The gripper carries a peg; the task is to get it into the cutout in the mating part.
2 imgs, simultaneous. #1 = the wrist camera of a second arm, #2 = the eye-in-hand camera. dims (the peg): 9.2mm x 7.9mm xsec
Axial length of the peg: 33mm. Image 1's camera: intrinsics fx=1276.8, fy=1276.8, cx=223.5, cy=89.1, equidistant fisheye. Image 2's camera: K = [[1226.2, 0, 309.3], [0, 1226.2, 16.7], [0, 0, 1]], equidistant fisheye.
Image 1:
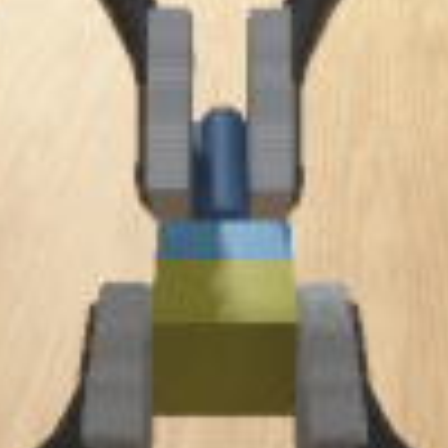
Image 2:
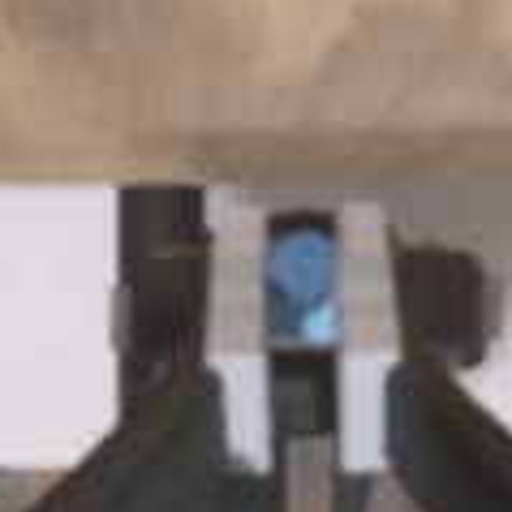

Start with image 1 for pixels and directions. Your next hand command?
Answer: It's lined up and straight, so guide it straight in.
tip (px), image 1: [224, 230]
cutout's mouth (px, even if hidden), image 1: [224, 267]
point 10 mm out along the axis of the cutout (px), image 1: [224, 230]
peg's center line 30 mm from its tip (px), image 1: [223, 134]
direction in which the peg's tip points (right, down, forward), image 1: [0.00, 0.46, -0.89]
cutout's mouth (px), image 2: [306, 287]
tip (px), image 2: [306, 283]
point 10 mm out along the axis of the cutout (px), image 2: [306, 283]
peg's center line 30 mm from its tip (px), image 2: [306, 267]
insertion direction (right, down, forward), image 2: [0.00, 0.28, 0.96]
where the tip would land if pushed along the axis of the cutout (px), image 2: [306, 288]
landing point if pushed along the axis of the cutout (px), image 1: [224, 267]
